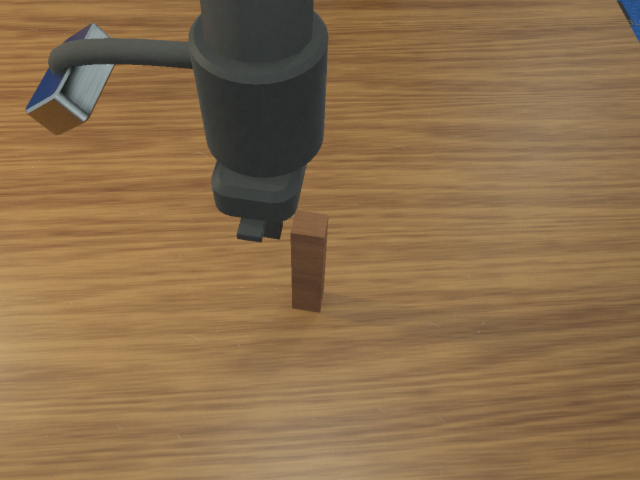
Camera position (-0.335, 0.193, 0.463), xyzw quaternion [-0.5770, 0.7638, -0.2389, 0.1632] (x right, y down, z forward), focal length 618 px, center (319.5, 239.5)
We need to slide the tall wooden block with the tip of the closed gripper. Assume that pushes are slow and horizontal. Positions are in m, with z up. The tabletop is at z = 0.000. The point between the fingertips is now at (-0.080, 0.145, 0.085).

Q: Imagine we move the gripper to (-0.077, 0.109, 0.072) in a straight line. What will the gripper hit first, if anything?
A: The tall wooden block
